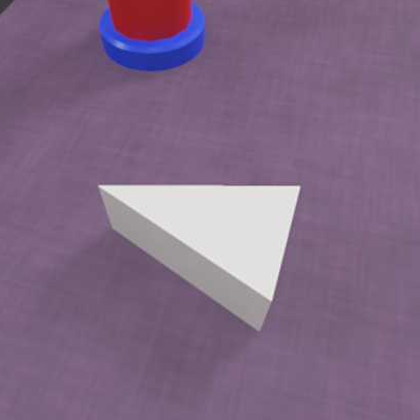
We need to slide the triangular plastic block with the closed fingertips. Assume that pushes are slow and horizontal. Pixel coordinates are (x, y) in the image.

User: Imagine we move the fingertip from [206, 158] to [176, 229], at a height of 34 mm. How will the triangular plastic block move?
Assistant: It slides, and turns counterclockwise by about 40° (seen from above).
